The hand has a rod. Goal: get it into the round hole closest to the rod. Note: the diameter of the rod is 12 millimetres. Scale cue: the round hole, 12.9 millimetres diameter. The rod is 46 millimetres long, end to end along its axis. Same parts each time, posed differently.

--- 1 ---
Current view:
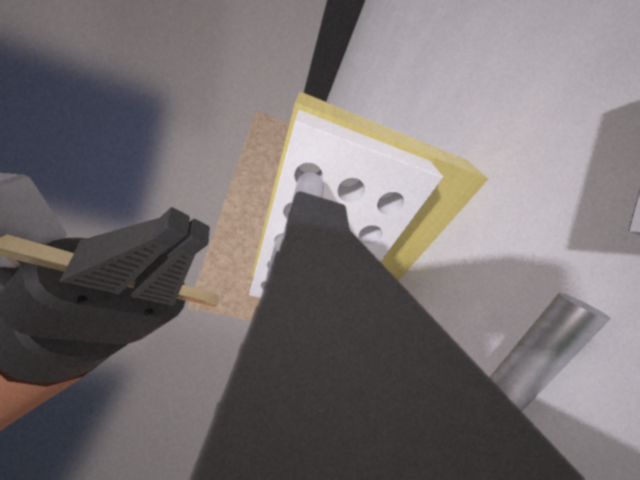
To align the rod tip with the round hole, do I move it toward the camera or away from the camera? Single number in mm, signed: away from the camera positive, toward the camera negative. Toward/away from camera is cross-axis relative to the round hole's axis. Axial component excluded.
-2.0

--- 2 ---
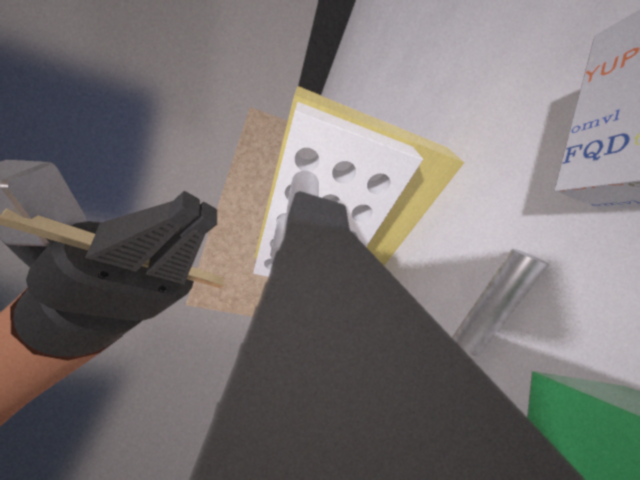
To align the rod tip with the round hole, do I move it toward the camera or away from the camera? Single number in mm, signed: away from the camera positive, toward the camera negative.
0.0
